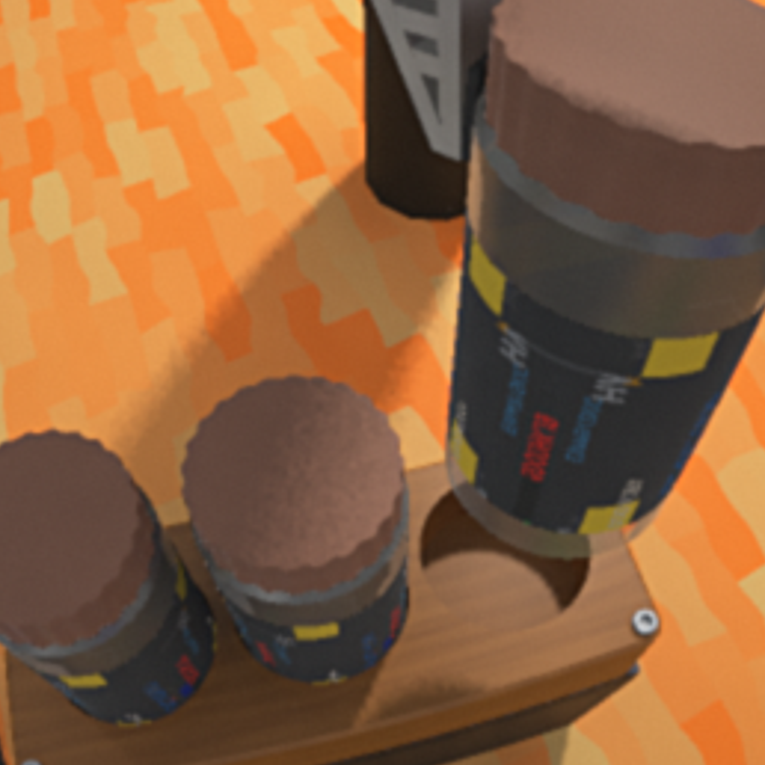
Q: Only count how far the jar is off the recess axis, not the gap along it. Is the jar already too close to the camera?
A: Yes
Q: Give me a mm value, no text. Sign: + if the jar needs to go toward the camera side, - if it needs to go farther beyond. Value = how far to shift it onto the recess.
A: -9.3
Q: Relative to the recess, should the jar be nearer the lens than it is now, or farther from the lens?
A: Farther
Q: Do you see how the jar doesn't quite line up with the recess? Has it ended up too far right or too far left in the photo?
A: It's ended up too far right.
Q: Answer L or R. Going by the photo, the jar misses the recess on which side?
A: R
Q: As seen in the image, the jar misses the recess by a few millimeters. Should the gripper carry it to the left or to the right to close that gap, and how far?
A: To the left, 5.5 mm
